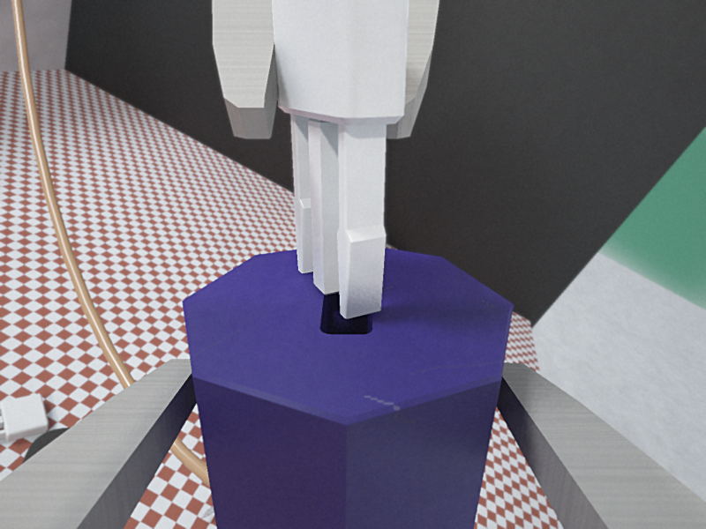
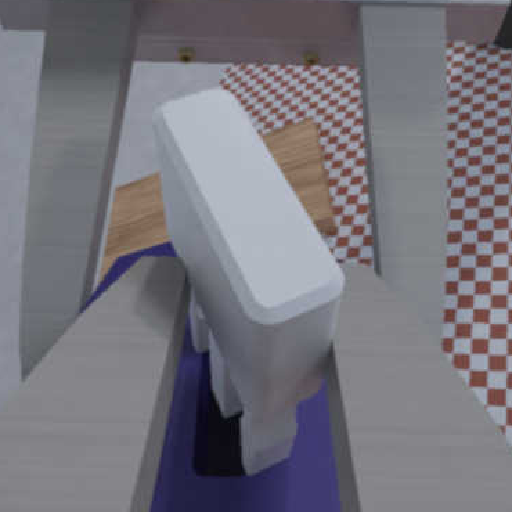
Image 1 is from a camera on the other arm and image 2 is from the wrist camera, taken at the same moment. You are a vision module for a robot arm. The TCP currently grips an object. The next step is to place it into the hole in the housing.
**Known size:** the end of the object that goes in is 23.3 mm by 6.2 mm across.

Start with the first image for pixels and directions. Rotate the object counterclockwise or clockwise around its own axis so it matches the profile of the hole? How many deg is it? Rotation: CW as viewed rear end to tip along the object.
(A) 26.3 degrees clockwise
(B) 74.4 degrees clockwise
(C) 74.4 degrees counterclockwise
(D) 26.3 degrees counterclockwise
A
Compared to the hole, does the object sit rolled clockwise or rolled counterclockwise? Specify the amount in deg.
counterclockwise, 26.3 degrees
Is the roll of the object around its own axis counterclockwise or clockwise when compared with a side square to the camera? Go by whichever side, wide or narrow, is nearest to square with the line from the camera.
counterclockwise
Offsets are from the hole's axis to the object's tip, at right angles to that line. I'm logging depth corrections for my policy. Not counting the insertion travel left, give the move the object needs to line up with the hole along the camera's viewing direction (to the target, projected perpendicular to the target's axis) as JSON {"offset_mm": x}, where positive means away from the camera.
{"offset_mm": -1.6}
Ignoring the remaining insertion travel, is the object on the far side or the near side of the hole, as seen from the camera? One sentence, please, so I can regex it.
It is on the far side.
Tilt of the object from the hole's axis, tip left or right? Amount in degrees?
right, 0.8 degrees
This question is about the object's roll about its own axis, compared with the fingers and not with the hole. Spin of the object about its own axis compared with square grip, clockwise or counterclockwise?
counterclockwise
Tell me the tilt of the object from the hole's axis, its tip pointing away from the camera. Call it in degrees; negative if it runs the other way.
-1.0
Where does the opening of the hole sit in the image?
(347,294)
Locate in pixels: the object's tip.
(335,287)
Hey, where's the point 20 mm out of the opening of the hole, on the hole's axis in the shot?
(348,176)
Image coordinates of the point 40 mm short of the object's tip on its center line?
(331,24)
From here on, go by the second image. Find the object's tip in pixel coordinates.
(238,395)
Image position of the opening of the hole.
(225,385)
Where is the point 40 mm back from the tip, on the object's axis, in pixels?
(239,242)
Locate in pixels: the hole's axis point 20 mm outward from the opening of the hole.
(221,317)
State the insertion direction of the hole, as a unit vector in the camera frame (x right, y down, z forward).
[-0.01, 0.71, 0.70]
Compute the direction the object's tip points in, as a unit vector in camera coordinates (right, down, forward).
[-0.03, 0.70, 0.71]
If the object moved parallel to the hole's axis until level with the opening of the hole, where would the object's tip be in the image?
(238,396)
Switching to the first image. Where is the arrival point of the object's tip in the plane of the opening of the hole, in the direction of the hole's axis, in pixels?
(335,289)
